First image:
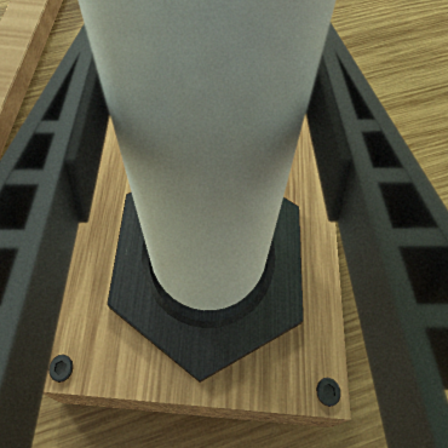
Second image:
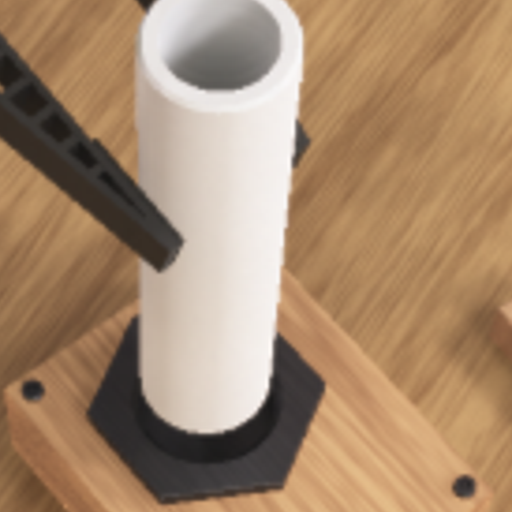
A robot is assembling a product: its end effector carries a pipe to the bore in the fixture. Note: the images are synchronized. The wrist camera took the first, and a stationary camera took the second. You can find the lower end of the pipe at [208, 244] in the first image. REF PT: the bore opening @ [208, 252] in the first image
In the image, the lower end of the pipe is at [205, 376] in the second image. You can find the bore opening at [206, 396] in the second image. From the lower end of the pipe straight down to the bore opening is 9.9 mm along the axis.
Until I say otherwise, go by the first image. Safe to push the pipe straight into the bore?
Yes. It's lined up and straight, so guide it straight in.
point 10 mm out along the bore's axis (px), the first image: [208, 241]
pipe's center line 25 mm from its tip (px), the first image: [208, 212]
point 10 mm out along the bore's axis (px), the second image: [207, 377]
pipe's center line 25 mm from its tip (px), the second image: [207, 325]
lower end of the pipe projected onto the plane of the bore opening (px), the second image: [204, 394]
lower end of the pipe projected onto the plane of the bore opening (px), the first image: [208, 255]
